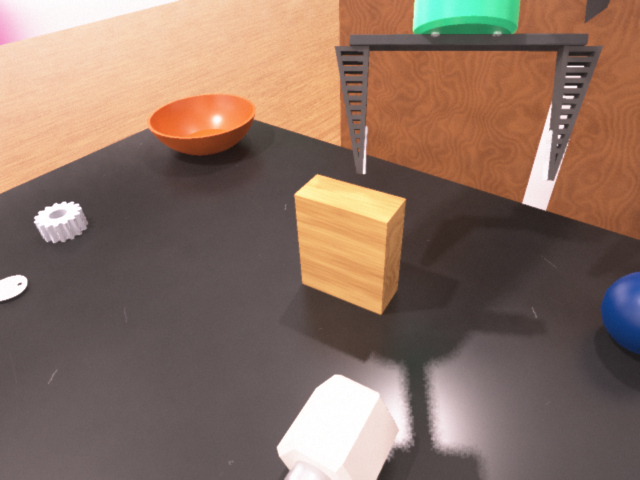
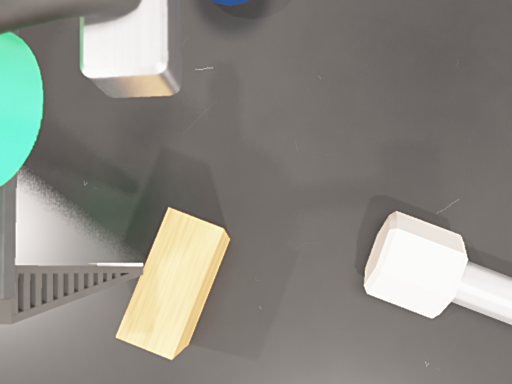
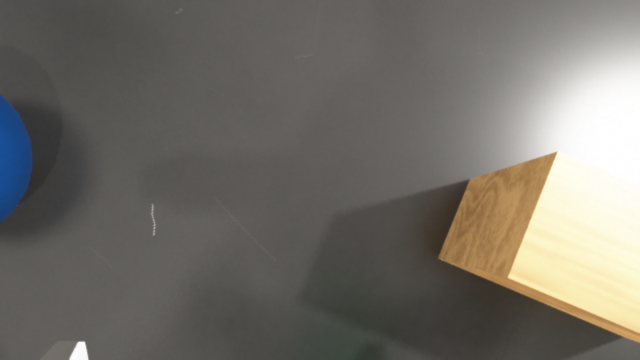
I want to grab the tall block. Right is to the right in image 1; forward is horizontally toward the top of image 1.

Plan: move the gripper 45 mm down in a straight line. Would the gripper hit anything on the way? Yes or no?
Yes
